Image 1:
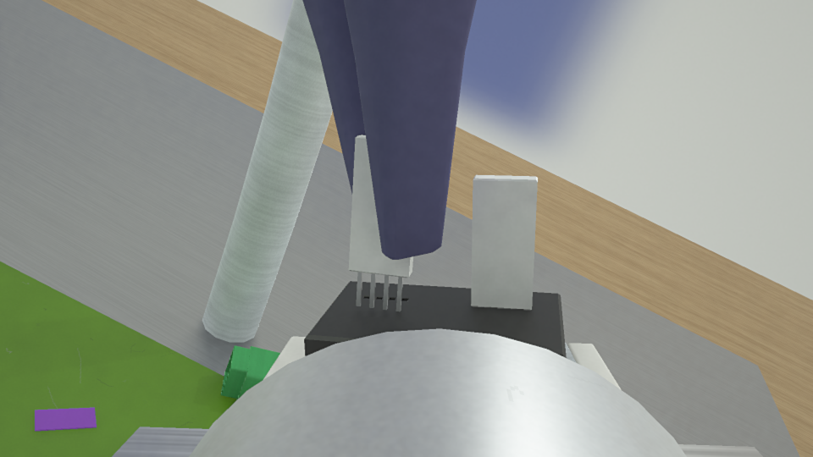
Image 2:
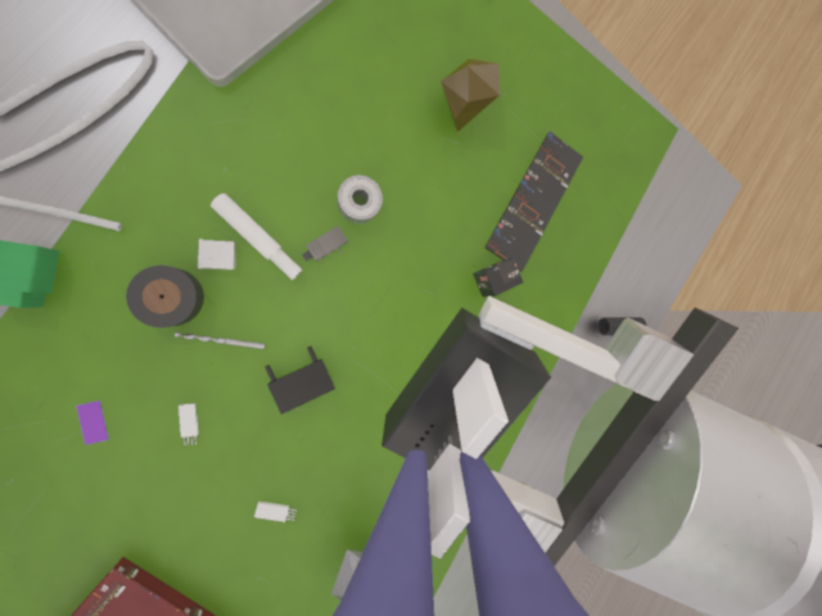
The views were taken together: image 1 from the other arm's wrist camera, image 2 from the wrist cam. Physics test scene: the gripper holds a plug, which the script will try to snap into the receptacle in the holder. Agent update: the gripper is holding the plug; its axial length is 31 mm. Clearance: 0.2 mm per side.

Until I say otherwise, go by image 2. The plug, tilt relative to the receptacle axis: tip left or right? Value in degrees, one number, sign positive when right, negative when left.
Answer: 1

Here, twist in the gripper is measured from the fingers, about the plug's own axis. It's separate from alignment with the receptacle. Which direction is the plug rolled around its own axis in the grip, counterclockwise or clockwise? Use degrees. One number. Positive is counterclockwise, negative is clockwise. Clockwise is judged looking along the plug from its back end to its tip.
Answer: -31

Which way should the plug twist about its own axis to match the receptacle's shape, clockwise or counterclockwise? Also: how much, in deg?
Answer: 1 degree clockwise

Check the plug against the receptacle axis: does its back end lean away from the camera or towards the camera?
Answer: towards

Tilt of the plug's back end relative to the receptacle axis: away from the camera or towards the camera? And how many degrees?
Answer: 6 degrees towards

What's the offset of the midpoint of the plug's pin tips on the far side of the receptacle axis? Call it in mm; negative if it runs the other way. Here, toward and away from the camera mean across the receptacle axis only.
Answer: 3.4

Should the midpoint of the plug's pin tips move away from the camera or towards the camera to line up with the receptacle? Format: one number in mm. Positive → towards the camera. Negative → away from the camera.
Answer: 3.4
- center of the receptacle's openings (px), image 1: (385, 298)
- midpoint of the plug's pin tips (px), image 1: (378, 308)
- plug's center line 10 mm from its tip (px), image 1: (381, 256)
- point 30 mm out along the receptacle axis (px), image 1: (381, 144)
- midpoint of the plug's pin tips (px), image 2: (442, 446)
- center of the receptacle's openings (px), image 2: (424, 436)
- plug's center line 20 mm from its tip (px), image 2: (445, 497)
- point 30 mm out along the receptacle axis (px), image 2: (426, 529)
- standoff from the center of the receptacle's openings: 0.5 mm
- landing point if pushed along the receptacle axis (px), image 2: (442, 445)
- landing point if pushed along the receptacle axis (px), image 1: (378, 310)

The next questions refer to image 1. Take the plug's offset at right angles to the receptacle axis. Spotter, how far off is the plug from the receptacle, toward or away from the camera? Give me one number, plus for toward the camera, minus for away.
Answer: +5.8 mm

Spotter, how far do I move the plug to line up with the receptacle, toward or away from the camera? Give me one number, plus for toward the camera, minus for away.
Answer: -5.8 mm
